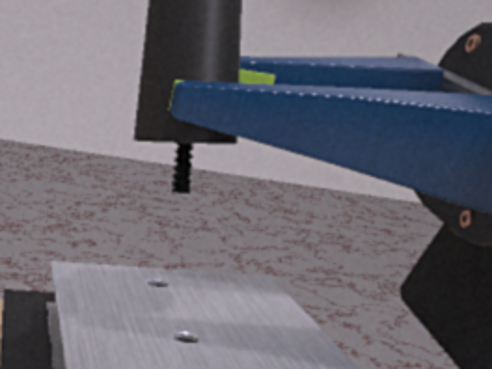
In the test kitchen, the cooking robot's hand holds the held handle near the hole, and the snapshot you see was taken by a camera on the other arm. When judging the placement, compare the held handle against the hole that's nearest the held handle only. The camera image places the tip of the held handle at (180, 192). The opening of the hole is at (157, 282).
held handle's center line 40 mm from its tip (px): (191, 46)
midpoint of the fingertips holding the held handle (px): (166, 83)
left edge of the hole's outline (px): (147, 281)
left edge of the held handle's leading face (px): (170, 192)
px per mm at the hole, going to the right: 3.3
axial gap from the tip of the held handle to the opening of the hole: 29 mm
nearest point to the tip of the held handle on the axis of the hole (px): (171, 190)
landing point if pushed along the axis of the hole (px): (166, 286)
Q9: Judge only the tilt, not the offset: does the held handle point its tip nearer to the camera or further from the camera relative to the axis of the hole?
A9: nearer
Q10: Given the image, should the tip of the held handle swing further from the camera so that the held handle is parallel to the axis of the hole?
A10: yes
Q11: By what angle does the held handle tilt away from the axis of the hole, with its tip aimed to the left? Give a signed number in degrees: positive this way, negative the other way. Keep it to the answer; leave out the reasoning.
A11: -5
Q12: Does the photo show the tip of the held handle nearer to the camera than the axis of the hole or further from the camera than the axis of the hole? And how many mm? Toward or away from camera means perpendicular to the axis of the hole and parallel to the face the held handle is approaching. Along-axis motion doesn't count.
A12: nearer, 2 mm
